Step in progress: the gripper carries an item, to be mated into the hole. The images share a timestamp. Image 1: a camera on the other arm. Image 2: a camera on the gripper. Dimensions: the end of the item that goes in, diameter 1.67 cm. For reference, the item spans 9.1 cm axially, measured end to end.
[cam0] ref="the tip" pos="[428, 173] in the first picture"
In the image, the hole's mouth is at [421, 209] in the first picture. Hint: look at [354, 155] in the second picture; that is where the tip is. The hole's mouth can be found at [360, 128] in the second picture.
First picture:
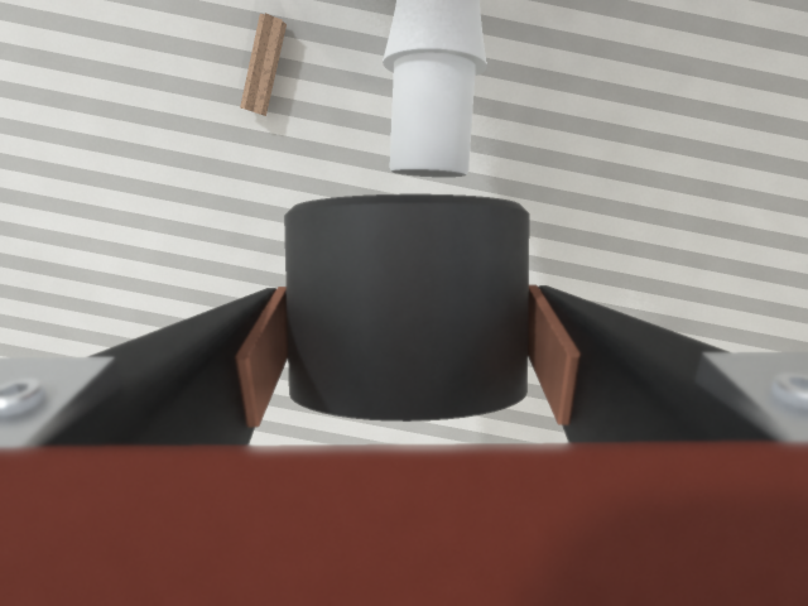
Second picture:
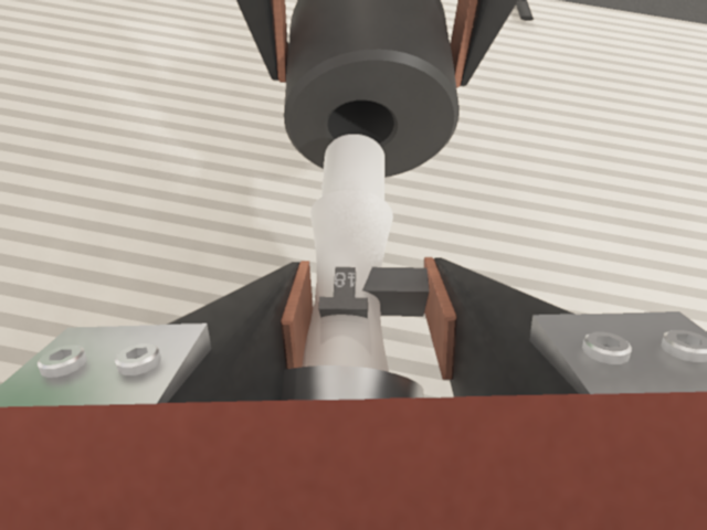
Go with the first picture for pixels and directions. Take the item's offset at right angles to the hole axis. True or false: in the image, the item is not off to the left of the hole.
True

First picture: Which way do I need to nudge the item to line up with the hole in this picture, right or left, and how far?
Left, 1.6 mm

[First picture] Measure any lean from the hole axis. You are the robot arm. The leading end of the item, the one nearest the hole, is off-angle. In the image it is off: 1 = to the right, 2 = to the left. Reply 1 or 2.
2

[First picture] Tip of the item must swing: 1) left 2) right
2

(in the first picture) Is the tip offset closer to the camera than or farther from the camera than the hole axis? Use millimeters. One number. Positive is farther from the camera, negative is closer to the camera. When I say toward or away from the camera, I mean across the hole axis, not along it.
2.7

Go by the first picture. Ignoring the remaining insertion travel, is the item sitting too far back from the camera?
Yes.

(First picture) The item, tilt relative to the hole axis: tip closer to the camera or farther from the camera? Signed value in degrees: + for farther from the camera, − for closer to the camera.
4.5

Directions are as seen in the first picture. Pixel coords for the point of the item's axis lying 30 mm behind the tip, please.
[437, 21]

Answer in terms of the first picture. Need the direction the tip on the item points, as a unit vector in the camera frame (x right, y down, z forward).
[-0.05, 0.99, 0.16]

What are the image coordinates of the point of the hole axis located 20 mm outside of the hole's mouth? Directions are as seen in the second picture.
[362, 185]

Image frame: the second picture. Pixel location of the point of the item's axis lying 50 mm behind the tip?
[346, 318]

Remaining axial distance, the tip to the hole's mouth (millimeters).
7.8 mm

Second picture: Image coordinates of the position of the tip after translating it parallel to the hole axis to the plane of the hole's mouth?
[354, 134]

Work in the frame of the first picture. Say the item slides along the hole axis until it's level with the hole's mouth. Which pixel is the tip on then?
[428, 210]

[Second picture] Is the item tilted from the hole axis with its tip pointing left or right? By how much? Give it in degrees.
right, 3.0°

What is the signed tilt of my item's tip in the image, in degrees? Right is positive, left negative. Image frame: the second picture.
3.0°
